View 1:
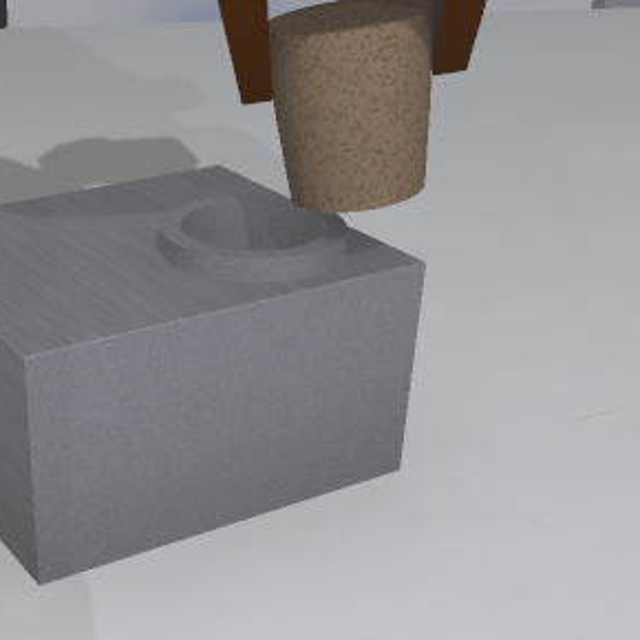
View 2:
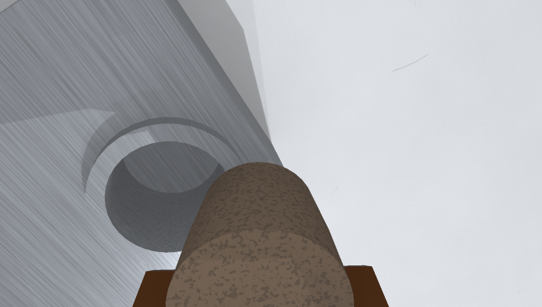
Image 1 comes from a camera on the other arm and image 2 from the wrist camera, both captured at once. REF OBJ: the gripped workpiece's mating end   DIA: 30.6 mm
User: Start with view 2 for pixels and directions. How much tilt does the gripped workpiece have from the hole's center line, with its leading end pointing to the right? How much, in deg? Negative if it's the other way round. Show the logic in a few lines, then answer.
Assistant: Leading end at x=258, y=214
30 mm back along its center line: x=260, y=294
If it were straight, that would be at x=284, y=295
The difference has a component of 23.8 px to the left
At about 5.48 px/mm, that's 23.8 / 5.48 = 4.3 mm
Its rear end leans asin(4.3 / 30) = 8° that way, so its leading end points to the right
Answer: 8

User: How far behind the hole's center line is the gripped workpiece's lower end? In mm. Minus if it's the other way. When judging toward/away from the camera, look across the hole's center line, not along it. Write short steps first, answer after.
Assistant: View 2: leading end at x=258, y=214, hole at x=170, y=199
View 1: leading end at x=357, y=190, hole at x=253, y=225
Let g be the gap along the axis, d the offset away from view 2's camera, and s the offset to the right in view 2
s ≈ 20.9 mm
In view 2 it looks 3.0 mm out along the axis: 0.46 g + 0.87 d - 0.17 s = 3.0
In view 1 it looks 7.4 mm out along the axis: 0.95 g - 0.32 d + 0.04 s = 7.4
Solving: g = 8.0 mm, d = 3.3 mm
Answer: 3.3

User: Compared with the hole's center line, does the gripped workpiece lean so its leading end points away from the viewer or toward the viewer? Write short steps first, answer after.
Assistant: If it were straight, the gripped workpiece would be seen about 31° from end-on
It's seen about 29° from end-on
Its rear end leans 31 - 29 = 2° toward the viewer, so its leading end points away from the viewer
Answer: away
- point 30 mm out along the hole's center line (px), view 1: x=259, y=78
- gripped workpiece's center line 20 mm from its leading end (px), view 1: x=351, y=91
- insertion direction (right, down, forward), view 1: [0.01, 0.83, 0.55]
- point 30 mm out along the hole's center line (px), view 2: x=166, y=273
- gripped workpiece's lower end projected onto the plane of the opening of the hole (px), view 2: x=254, y=198
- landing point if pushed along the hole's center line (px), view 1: x=353, y=227

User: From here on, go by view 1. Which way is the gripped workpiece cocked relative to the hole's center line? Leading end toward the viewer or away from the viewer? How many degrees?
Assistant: 0°
